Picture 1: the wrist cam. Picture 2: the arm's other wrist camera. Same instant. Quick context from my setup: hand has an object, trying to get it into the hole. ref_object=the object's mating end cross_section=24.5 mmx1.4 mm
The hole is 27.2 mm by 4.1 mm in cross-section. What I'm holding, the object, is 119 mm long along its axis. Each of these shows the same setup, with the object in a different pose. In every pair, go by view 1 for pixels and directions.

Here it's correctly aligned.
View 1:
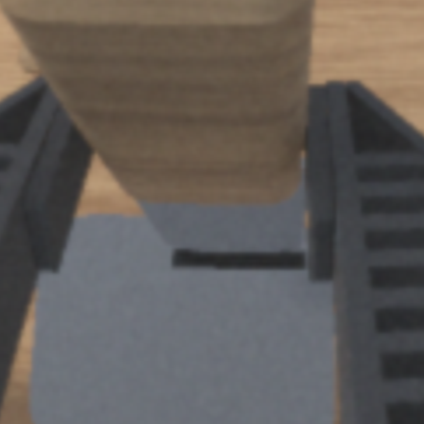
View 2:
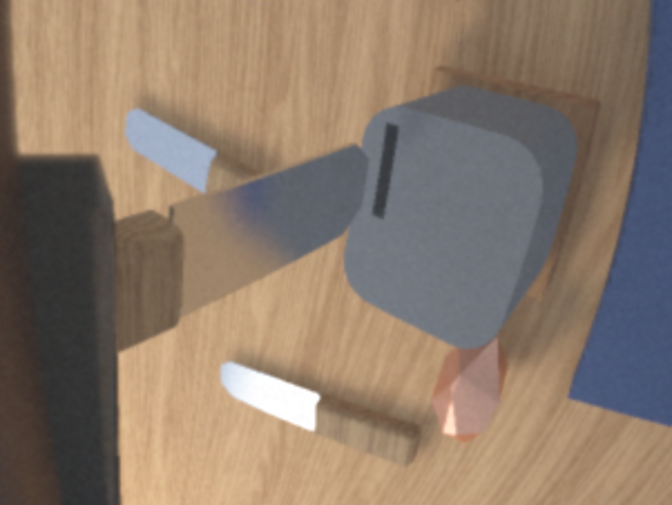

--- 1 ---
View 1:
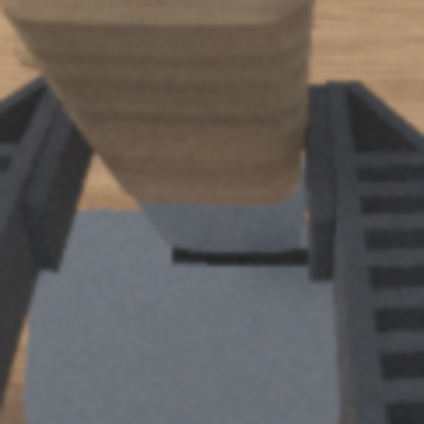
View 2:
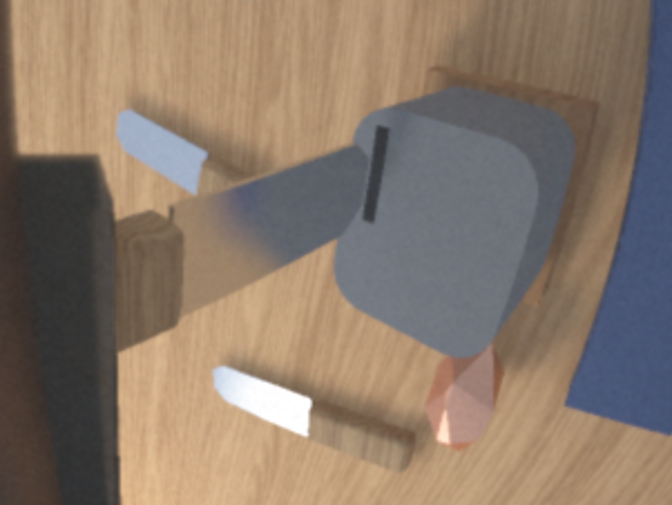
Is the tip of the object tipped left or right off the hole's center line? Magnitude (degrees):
0°

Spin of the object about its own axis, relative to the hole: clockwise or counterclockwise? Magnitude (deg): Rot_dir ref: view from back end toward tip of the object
0°

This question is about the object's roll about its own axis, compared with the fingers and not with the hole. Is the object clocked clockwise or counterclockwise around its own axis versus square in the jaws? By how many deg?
0°

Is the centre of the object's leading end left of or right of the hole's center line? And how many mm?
0.5 mm left
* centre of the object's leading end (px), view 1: [236, 250]
